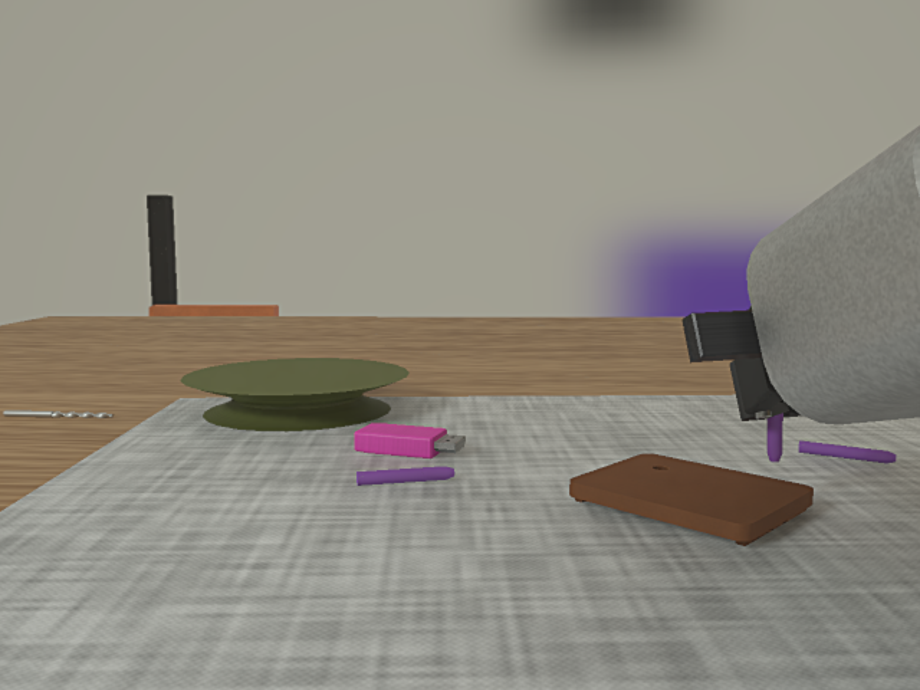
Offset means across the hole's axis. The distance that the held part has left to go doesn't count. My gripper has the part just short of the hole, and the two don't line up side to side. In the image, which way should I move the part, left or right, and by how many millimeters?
Left, 37.6 mm
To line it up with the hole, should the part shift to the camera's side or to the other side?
the other side
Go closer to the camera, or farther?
Farther.
